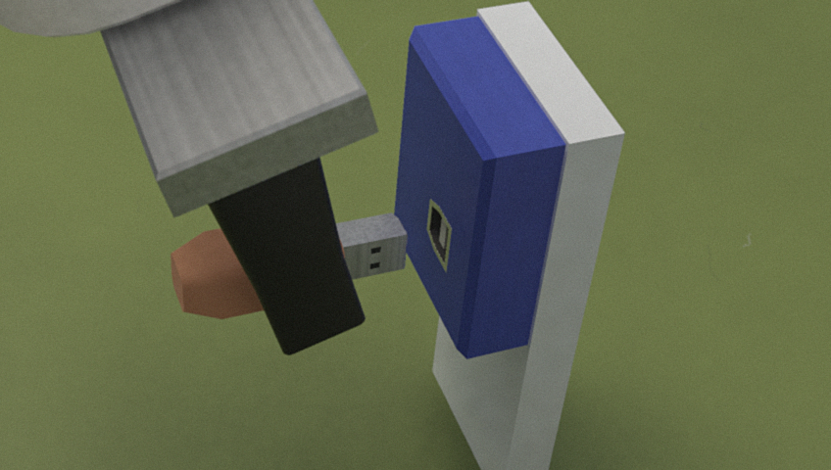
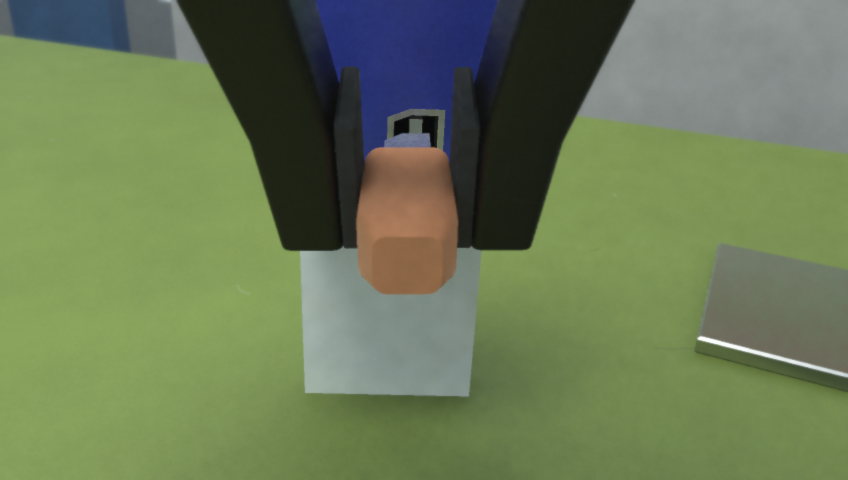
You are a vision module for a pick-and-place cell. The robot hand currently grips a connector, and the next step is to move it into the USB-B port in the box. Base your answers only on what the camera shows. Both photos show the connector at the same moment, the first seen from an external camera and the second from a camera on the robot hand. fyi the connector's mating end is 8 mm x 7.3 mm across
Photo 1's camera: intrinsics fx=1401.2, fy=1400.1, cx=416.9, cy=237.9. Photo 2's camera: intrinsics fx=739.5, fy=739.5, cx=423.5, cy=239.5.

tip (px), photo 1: (399, 238)
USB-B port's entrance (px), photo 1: (438, 232)
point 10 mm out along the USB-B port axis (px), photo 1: (384, 243)
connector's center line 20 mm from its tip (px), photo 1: (288, 260)
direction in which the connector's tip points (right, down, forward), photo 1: [0.93, -0.19, 0.31]
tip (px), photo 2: (407, 156)
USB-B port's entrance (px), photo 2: (415, 138)
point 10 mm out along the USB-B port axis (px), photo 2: (416, 158)
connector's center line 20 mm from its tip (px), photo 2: (407, 203)
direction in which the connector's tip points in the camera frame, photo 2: [-0.02, -0.44, 0.90]
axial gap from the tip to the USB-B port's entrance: 6.7 mm
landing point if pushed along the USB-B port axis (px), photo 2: (407, 142)
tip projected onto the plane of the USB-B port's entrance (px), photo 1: (435, 230)
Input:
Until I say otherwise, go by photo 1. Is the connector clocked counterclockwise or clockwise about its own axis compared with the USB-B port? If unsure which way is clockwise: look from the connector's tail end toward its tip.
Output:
counterclockwise
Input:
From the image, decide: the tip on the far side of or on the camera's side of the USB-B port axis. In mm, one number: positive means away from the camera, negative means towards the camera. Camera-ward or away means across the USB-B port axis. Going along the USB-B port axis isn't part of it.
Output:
1.6
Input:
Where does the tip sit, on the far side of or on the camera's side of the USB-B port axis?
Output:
far side
